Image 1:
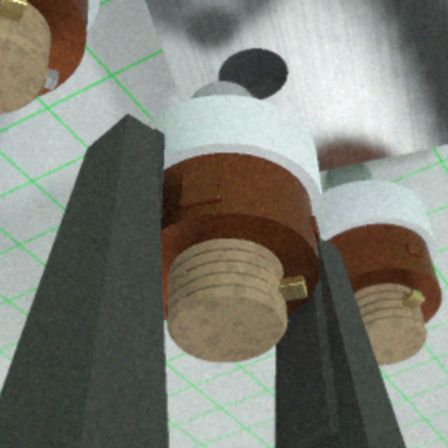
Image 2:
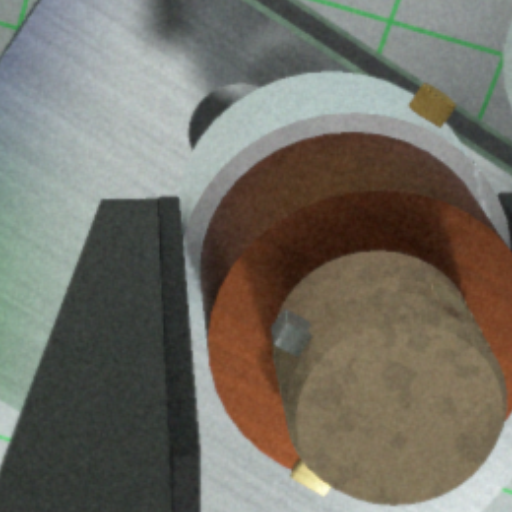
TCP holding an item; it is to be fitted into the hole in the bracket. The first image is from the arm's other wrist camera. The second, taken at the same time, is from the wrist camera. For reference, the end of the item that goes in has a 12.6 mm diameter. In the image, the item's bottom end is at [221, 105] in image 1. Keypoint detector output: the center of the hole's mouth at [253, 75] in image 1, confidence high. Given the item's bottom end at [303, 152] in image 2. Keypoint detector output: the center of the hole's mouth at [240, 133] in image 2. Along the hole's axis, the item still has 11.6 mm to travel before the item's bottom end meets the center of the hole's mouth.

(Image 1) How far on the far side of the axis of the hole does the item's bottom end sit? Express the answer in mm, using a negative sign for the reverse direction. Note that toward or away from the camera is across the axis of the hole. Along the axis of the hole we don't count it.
-3.8
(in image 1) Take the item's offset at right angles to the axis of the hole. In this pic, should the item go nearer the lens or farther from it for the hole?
Farther
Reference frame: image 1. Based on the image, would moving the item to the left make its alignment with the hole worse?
Yes
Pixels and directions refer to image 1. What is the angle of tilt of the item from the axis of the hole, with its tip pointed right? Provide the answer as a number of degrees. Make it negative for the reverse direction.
+3
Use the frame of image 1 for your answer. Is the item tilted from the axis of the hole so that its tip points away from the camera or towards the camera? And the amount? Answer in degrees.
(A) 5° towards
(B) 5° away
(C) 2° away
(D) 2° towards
C
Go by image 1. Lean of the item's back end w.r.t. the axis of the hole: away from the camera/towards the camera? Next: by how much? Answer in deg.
2° towards
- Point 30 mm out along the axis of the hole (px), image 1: [270, 187]
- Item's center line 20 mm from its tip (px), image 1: [223, 182]
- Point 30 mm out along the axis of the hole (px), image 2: [248, 248]
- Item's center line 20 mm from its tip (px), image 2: [332, 231]
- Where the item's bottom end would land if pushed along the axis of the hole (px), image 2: [295, 115]
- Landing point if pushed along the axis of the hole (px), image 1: [217, 65]
